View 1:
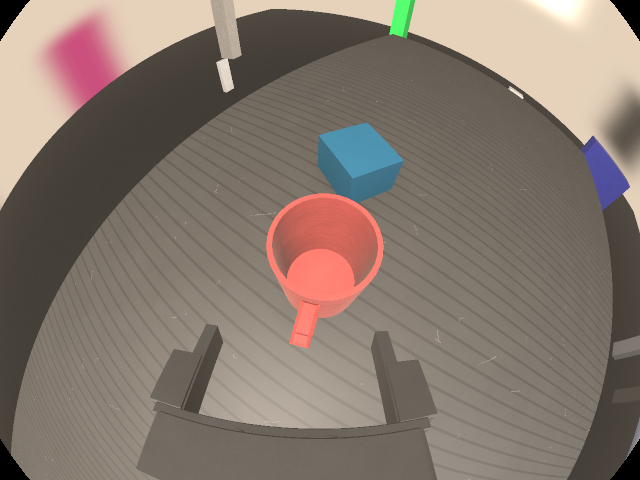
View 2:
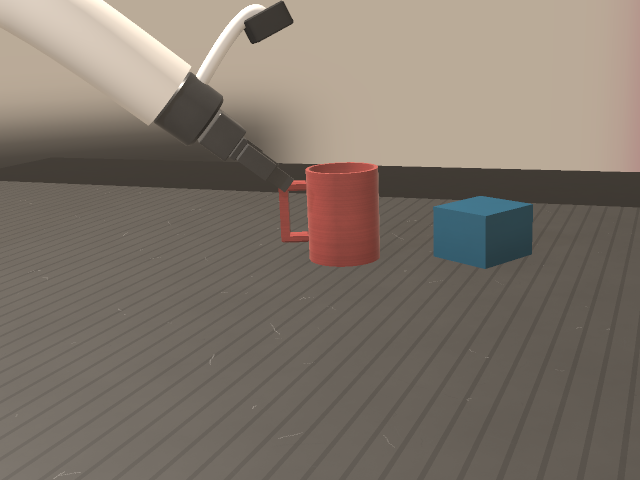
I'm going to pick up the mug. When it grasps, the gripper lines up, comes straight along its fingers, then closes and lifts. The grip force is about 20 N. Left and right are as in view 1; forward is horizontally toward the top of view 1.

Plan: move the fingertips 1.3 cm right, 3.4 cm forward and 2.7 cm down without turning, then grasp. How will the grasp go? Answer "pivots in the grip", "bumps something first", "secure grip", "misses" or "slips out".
secure grip

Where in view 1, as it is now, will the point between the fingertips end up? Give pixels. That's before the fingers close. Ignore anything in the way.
[316, 292]

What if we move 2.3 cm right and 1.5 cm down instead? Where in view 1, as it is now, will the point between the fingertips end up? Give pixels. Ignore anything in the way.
[333, 340]

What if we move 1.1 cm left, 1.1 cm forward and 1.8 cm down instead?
[279, 323]
